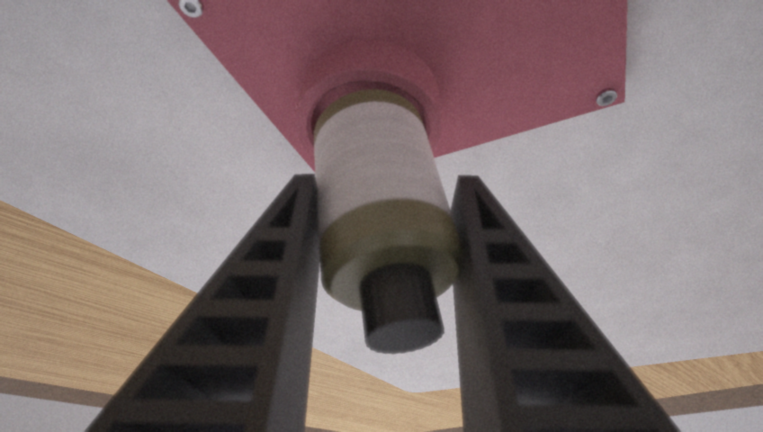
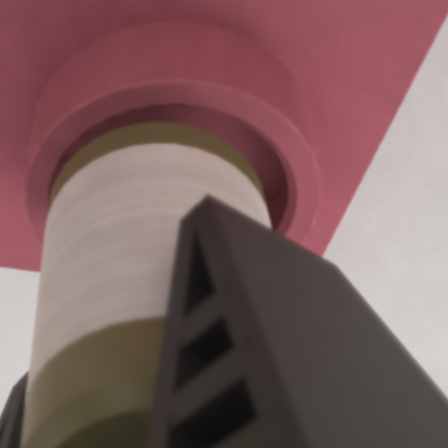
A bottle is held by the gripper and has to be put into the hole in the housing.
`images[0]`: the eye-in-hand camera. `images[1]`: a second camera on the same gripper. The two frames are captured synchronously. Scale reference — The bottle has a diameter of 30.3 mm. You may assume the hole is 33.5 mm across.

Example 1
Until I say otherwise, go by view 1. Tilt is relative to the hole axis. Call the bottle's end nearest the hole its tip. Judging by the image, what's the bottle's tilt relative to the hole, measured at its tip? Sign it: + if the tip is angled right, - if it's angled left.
-8°
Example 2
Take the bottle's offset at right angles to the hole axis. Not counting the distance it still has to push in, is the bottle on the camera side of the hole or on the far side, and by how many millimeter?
On the camera side, 3 mm.
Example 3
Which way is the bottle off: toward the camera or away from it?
Toward the camera, 3 mm.
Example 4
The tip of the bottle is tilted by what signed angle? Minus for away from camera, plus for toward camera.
-4°
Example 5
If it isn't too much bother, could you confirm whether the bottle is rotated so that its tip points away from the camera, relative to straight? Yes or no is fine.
Yes
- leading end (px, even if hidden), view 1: (368, 132)
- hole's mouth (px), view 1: (368, 132)
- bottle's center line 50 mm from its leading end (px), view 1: (396, 288)
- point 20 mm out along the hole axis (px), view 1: (366, 185)
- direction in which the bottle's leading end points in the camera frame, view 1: [-0.13, -0.76, 0.63]
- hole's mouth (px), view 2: (172, 207)
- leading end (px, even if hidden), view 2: (156, 212)
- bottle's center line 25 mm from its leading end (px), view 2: (161, 333)
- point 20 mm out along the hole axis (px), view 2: (172, 314)
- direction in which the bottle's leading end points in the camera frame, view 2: [-0.02, -0.71, 0.71]
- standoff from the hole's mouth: 3 mm
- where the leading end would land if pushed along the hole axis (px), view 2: (156, 198)
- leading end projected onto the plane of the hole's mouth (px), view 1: (368, 125)
